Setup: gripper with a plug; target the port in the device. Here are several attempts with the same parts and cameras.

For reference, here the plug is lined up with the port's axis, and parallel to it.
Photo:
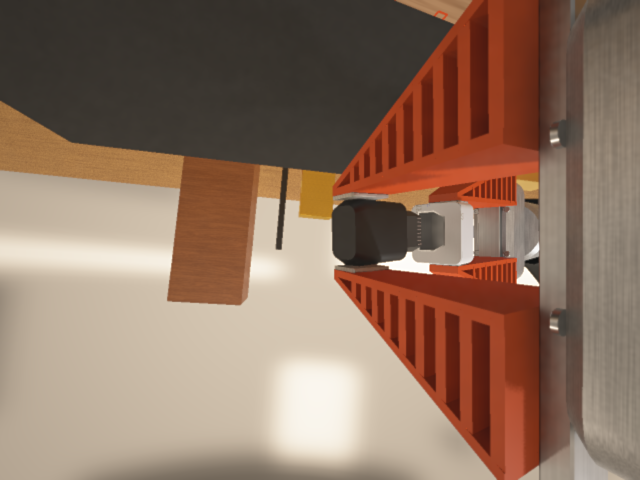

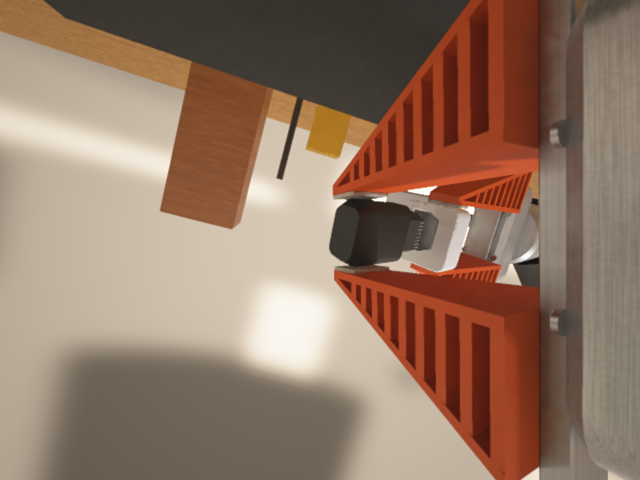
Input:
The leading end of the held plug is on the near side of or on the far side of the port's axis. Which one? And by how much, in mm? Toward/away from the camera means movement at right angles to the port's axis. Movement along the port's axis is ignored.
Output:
Near side, 0.1 mm

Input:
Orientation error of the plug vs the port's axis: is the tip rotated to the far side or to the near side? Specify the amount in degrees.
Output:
0°

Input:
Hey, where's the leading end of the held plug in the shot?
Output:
[408, 231]

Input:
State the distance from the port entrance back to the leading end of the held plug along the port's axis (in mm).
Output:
13.3 mm

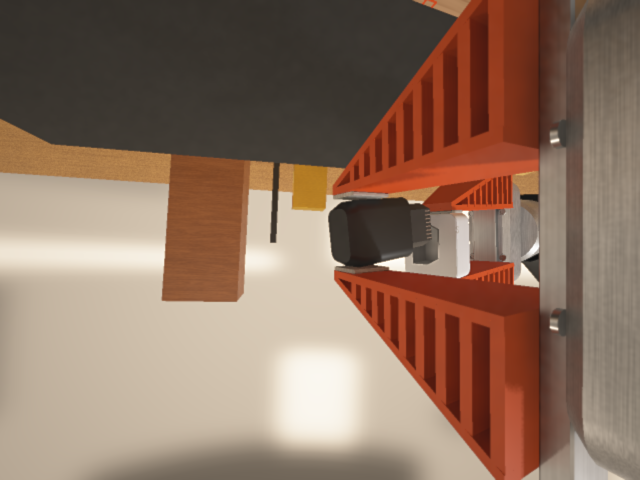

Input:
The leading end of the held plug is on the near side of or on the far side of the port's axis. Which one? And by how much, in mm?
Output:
Near side, 5.3 mm

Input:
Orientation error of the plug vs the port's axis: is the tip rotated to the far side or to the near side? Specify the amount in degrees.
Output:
Near side, 11°

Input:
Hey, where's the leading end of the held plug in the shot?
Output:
[419, 224]

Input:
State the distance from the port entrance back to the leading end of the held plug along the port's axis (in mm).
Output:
13.0 mm

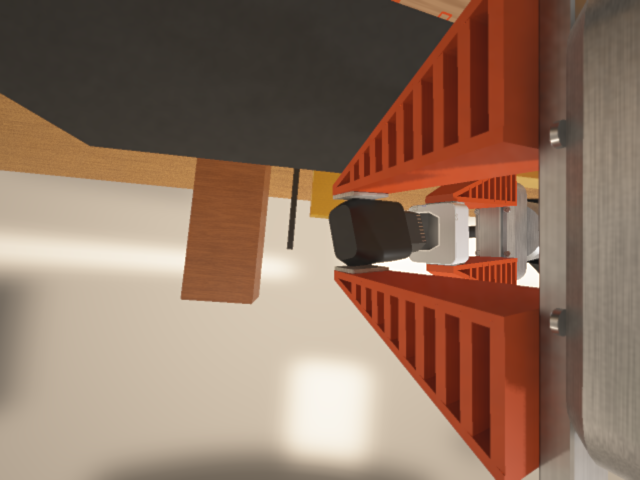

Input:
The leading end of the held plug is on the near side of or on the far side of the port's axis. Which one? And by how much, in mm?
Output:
Near side, 6.3 mm

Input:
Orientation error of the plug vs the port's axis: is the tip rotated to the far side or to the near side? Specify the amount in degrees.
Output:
0°

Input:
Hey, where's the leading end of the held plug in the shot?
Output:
[411, 231]

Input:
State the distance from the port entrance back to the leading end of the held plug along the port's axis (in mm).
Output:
26.2 mm

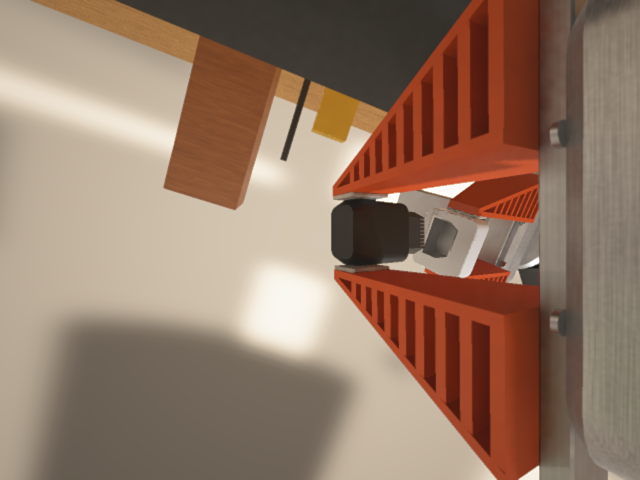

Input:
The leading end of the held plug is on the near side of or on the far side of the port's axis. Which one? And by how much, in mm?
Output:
Far side, 2.4 mm

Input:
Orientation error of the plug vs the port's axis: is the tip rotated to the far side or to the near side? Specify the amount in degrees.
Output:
Near side, 3°

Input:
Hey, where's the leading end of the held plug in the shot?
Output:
[412, 232]

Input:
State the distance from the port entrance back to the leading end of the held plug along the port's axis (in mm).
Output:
25.4 mm

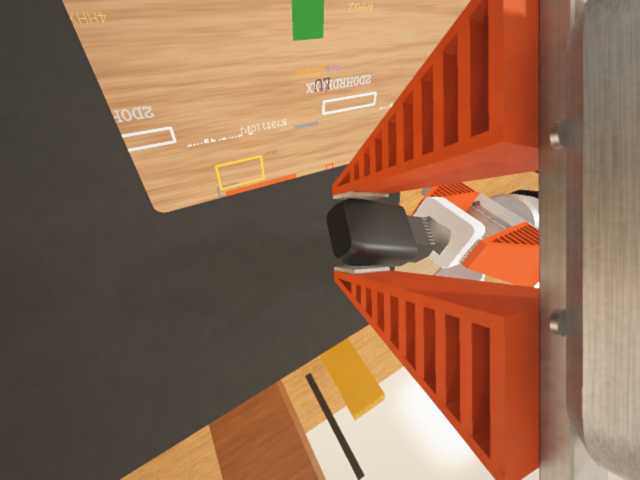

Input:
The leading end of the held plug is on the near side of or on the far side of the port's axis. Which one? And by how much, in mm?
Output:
Near side, 6.9 mm

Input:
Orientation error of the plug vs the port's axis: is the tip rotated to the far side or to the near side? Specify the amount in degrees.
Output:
Near side, 11°

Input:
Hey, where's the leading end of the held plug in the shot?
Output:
[420, 237]

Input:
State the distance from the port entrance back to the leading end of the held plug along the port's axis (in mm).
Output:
28.5 mm

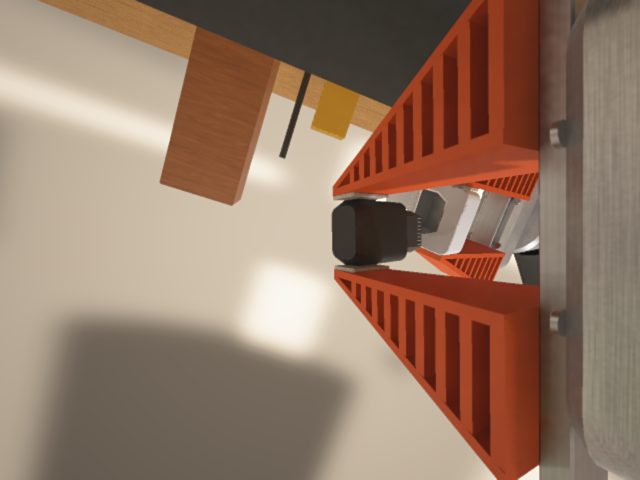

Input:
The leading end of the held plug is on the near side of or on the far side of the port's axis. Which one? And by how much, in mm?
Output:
Far side, 4.9 mm

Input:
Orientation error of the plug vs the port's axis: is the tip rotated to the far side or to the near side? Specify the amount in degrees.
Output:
0°

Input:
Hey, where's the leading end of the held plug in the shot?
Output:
[408, 231]

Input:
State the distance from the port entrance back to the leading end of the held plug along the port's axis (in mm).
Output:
10.1 mm

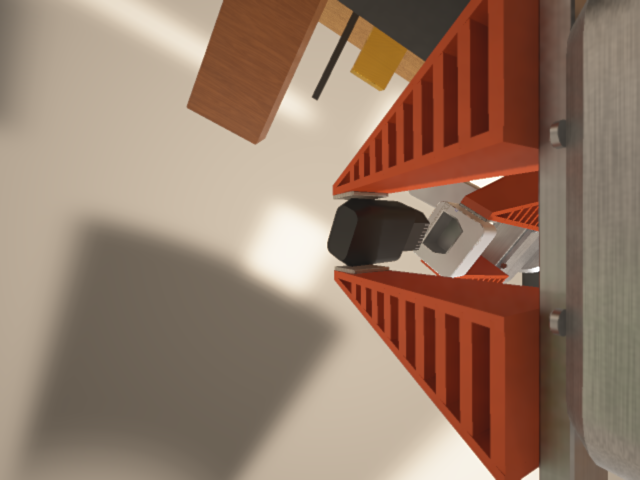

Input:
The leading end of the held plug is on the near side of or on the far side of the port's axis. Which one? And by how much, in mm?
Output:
Far side, 4.4 mm

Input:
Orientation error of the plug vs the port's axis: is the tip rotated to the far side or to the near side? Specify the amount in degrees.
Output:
Near side, 1°

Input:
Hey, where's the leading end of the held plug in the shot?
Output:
[413, 230]

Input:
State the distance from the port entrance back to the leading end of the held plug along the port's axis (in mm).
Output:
22.3 mm
